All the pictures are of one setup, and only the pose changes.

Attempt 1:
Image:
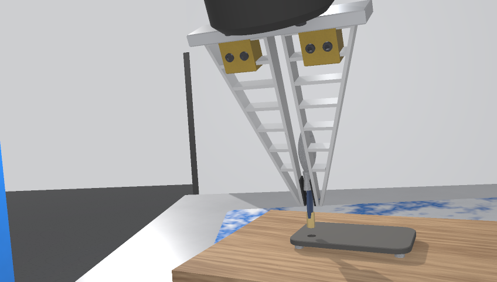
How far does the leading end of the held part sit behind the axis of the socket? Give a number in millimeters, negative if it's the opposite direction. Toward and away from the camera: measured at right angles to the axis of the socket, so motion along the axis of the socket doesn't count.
-0.2
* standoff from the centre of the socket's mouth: 5.1 mm

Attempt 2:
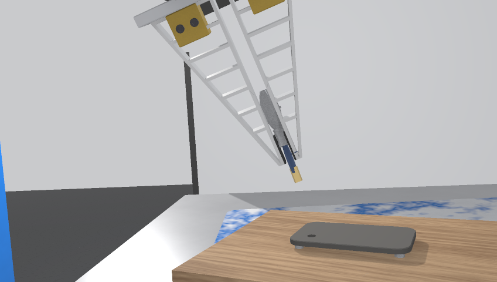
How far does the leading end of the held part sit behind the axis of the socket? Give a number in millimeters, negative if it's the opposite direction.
1.8
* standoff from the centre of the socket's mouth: 30.7 mm

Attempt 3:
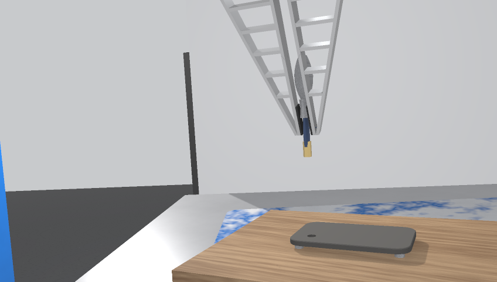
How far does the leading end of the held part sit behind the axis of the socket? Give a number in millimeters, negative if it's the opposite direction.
0.0
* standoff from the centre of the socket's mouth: 44.8 mm

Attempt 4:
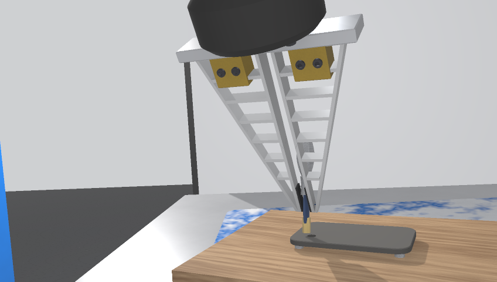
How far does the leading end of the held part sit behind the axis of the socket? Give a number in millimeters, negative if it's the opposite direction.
0.9
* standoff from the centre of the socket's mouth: 1.7 mm

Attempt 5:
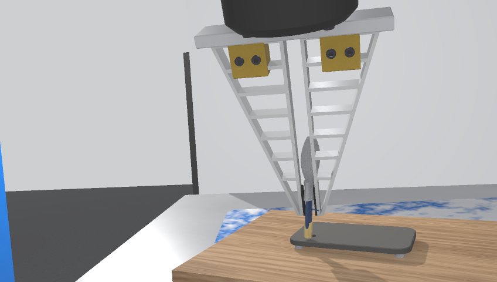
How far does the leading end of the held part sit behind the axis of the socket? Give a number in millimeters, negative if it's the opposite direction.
-6.2
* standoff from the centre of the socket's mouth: 1.2 mm

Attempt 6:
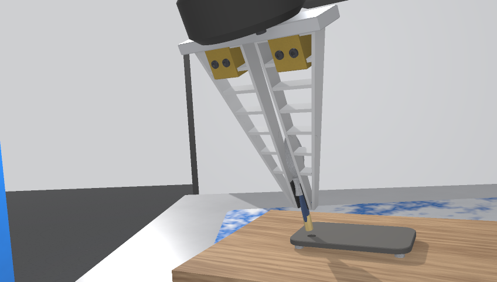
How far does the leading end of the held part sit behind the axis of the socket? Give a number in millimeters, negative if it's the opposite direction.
1.8
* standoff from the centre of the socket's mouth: 3.0 mm

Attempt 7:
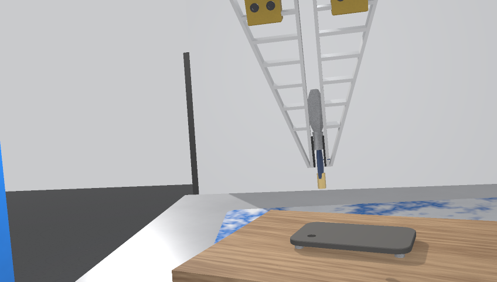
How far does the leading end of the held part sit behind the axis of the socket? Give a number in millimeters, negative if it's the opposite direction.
2.7
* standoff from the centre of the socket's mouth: 26.3 mm
